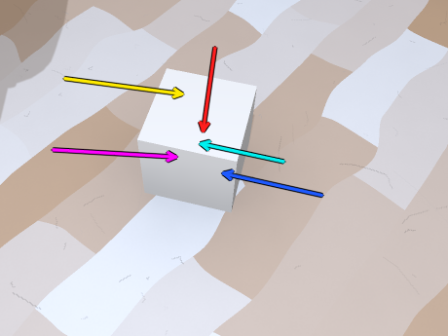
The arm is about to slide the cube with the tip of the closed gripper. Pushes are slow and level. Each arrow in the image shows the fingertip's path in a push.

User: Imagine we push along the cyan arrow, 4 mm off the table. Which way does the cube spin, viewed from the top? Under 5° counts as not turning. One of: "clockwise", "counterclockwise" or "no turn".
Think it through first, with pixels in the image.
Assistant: The push goes from (283, 161) to (201, 143).
In the image, it goes mostly left.
The center of mass is at (199, 141). Projected to the push's height, it's at (198, 160).
The push's line passes above the center of mass.
Pushing left, above the center of mass, turns it counterclockwise.
Answer: counterclockwise
